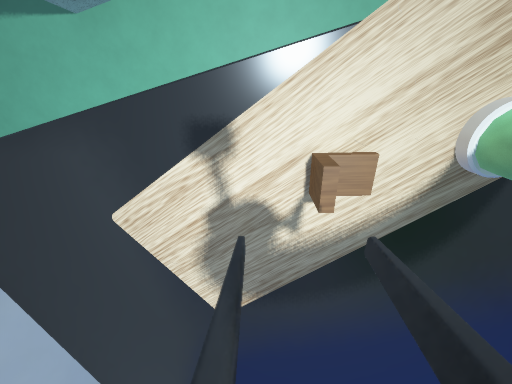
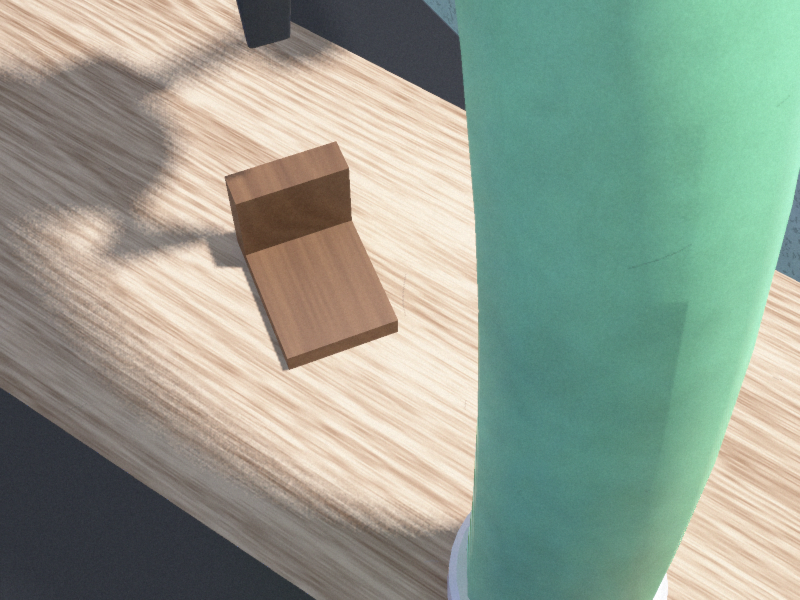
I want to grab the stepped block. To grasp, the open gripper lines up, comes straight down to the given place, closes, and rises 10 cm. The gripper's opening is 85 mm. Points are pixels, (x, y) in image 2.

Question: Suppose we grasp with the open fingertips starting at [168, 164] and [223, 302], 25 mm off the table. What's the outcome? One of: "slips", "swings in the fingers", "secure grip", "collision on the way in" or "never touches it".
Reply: never touches it
